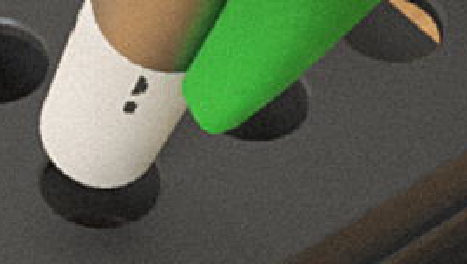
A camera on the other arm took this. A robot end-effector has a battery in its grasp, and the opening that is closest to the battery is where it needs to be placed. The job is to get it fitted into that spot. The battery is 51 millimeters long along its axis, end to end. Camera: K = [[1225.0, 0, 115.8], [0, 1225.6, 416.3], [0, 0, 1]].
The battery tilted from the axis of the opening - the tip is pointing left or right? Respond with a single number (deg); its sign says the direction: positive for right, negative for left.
-12
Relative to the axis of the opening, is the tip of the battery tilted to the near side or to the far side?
far side
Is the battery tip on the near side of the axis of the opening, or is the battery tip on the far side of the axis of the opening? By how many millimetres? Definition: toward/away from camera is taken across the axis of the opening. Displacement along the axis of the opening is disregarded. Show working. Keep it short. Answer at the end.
Tip at [99, 131], opening at [101, 178]
Gap along the axis ≈ 9.0 mm
Pushed straight in, it lands at [97, 182]
Its miss has a component of 3.7 px to the near side
Scale that way ≈ 6.24 px/mm
Offset = 3.7 / 6.24 = 0.6 mm
Answer: 0.6 mm to the near side
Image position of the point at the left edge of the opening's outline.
[42, 176]
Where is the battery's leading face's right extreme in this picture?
[157, 139]
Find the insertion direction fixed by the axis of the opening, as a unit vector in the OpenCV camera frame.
[-0.04, 0.49, 0.87]
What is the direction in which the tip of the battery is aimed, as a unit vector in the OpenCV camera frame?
[-0.23, 0.21, 0.95]
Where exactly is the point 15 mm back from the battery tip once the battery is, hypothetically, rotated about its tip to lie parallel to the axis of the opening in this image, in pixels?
[102, 34]
